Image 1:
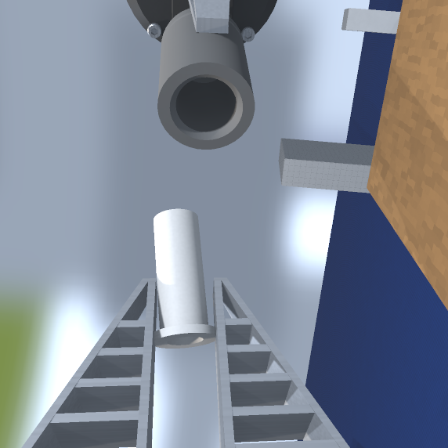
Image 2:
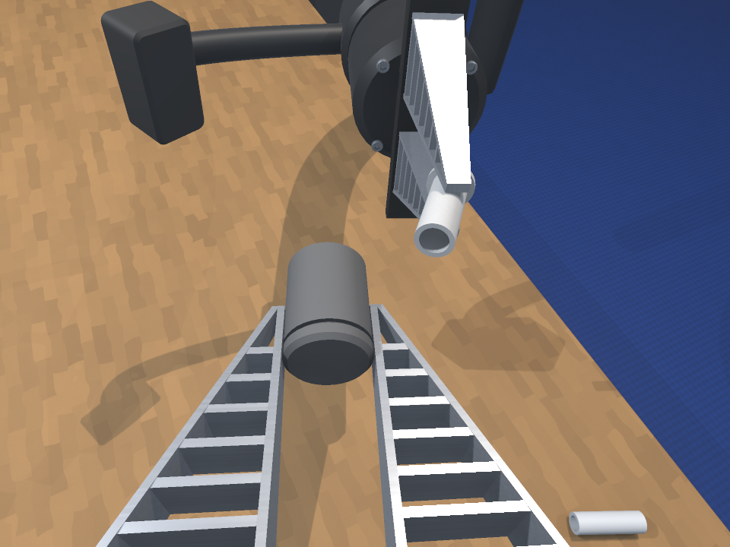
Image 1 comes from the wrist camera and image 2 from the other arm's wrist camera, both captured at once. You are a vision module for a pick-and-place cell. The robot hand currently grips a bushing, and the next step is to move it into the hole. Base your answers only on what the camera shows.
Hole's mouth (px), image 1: (206, 109)
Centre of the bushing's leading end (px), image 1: (175, 219)
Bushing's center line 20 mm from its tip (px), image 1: (181, 291)
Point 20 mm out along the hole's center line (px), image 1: (210, 163)
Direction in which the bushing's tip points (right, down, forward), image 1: [-0.11, -0.92, 0.37]
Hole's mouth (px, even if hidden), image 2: (327, 270)
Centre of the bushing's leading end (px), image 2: (434, 240)
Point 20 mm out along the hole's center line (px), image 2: (326, 224)
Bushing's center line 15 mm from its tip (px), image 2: (442, 212)
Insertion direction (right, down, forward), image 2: [0.07, 0.72, -0.69]
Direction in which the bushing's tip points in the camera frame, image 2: [-0.28, 0.63, -0.72]
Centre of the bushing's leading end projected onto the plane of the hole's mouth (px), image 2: (436, 250)
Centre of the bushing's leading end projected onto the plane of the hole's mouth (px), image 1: (176, 209)
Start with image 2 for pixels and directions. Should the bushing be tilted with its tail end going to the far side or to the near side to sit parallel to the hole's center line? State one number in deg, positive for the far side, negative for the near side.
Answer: -8
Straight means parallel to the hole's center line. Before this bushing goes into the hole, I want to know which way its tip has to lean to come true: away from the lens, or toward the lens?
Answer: Away from the lens
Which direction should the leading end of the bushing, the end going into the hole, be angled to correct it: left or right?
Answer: right
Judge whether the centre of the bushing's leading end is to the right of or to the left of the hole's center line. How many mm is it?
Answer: 30.9 mm right
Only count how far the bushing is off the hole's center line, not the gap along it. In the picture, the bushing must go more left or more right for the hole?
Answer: More left
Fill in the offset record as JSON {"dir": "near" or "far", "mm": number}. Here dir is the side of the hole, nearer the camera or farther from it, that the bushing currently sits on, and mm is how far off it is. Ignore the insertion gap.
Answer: {"dir": "near", "mm": 2.4}
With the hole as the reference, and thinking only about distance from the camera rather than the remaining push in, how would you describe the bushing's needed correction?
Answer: Further from the camera
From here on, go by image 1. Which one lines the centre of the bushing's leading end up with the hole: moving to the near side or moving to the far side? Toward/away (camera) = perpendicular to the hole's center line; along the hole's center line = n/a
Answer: Near side
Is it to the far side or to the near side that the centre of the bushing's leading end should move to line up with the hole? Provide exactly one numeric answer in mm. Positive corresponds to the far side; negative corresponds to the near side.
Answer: -30.0
